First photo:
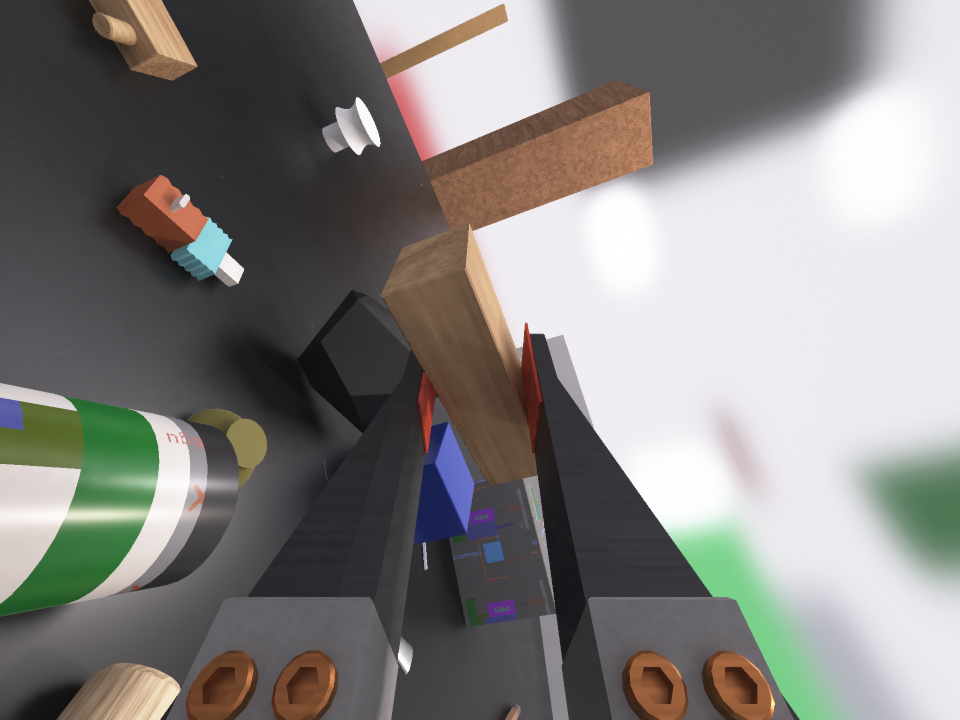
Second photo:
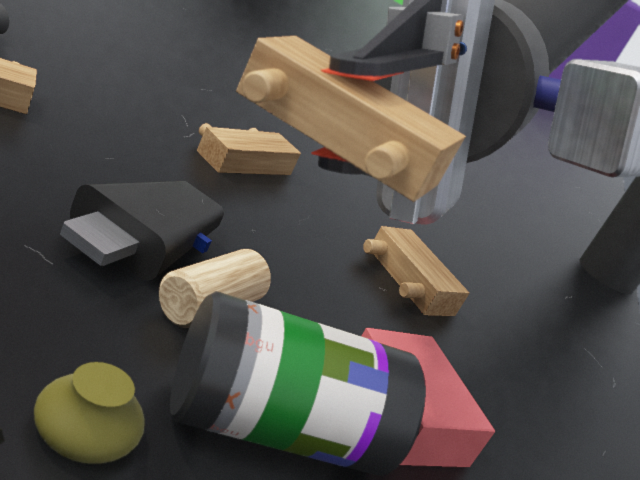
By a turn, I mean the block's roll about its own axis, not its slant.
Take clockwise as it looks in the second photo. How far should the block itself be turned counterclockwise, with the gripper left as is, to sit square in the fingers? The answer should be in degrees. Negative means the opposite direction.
20.0

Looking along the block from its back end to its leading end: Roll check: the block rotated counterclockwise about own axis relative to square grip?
yes

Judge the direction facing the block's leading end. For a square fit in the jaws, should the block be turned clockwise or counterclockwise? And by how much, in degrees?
20.0° counterclockwise

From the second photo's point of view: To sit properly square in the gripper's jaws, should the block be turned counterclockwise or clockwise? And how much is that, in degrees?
20.0° counterclockwise
